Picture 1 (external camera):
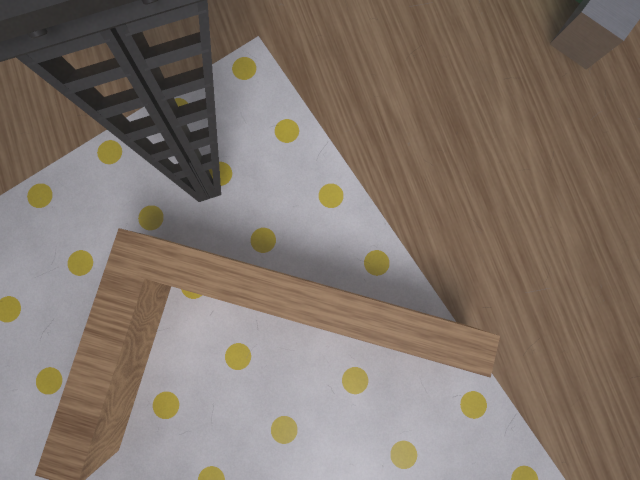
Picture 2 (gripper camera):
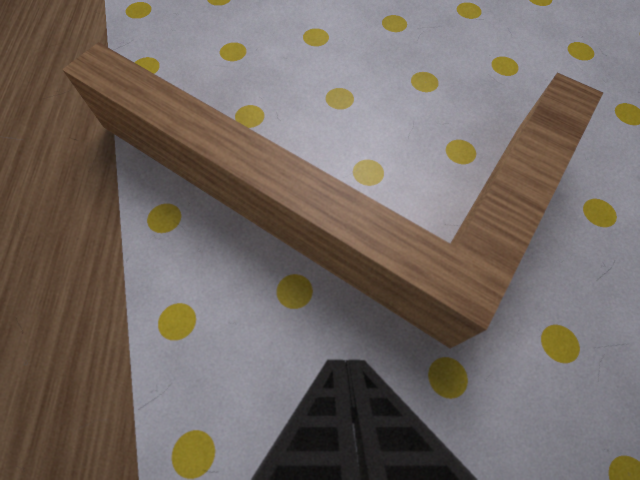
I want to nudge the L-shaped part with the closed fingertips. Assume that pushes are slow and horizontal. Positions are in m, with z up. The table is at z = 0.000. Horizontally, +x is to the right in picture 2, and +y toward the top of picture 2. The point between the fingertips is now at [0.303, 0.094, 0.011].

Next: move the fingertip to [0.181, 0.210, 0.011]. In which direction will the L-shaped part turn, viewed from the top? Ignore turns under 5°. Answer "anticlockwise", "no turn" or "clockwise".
no turn
